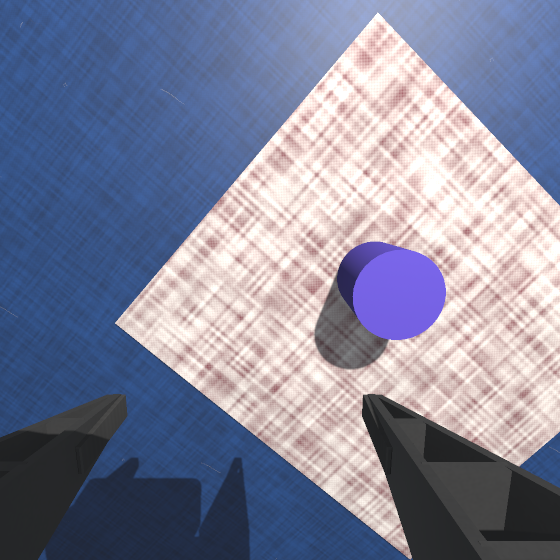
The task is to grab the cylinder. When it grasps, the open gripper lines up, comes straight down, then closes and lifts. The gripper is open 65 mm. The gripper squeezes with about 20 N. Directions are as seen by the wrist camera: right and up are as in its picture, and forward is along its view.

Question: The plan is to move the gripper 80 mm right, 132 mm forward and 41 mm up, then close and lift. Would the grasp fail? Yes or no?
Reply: No

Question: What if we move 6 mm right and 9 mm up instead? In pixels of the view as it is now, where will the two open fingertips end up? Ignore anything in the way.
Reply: (149, 372) and (384, 372)

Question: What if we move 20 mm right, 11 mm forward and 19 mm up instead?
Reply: (206, 330) and (418, 330)
